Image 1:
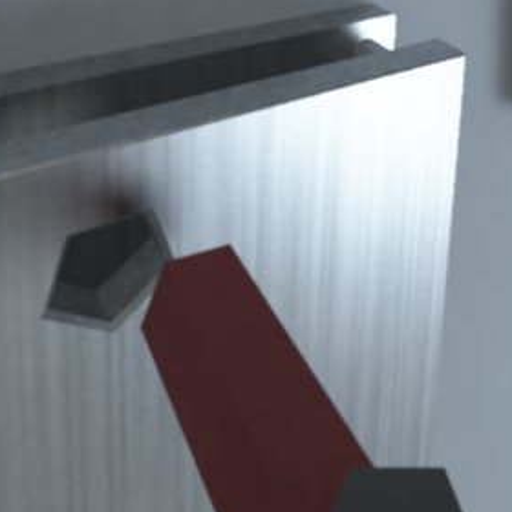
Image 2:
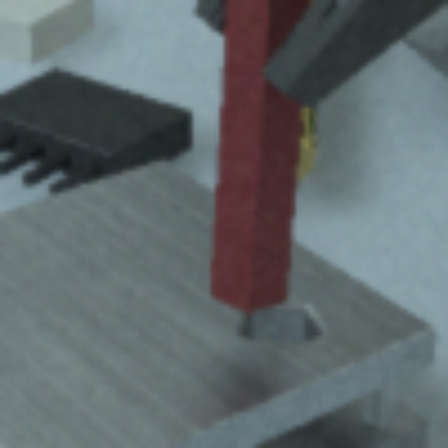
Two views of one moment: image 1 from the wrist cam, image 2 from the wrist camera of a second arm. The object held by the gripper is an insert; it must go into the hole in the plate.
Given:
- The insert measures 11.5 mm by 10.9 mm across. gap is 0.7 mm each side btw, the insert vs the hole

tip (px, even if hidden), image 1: (193, 290)
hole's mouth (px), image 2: (281, 324)
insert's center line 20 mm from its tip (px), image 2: (257, 174)
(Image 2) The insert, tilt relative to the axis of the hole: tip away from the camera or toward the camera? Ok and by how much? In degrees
1 degree toward
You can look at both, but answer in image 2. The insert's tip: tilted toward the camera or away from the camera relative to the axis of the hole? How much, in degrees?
1 degree toward
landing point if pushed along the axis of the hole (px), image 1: (169, 251)
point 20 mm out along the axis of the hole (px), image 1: (178, 404)
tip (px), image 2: (248, 295)
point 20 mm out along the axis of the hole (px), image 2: (283, 208)
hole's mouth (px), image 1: (112, 272)
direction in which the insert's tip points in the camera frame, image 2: [-0.04, 0.90, 0.44]
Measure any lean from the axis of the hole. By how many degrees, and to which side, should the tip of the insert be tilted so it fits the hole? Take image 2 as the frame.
3° to the right
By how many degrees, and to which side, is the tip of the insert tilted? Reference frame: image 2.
3° to the left
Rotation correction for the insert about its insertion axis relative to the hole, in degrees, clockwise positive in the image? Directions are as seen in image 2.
-3
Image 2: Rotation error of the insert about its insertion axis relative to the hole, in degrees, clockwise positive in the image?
+3
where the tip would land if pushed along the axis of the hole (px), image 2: (248, 338)
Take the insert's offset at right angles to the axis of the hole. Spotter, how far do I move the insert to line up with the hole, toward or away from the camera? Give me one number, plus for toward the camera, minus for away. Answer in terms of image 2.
-4.0 mm
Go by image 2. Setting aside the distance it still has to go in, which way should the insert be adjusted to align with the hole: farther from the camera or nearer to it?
Farther
